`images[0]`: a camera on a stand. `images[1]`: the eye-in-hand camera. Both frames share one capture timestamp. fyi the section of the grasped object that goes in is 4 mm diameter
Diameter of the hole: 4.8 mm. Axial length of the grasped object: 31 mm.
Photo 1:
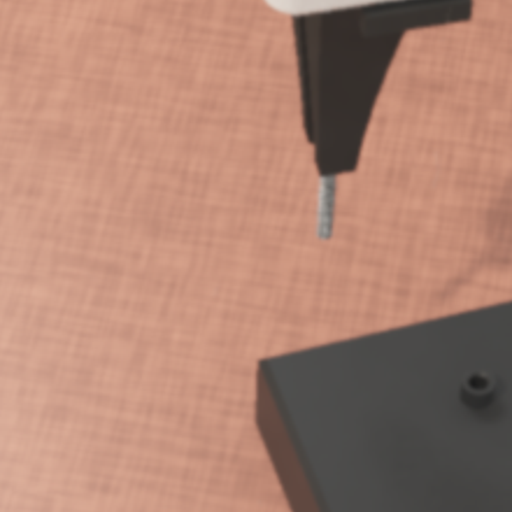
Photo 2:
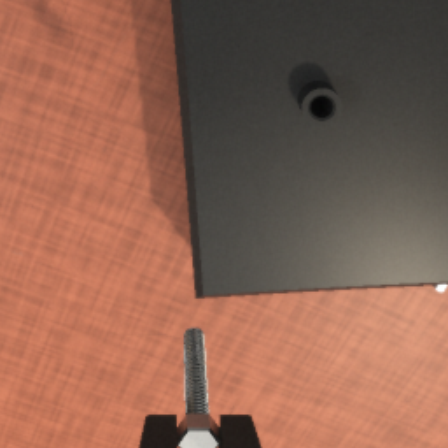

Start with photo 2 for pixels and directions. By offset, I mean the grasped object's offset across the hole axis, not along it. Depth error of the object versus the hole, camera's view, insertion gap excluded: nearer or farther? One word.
farther
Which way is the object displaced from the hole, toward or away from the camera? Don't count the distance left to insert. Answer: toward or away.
away
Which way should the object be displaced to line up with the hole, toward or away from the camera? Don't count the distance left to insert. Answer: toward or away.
toward
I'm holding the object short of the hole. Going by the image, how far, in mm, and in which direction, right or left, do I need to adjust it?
34.8 mm, right
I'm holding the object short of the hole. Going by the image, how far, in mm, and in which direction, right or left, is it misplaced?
34.8 mm, left
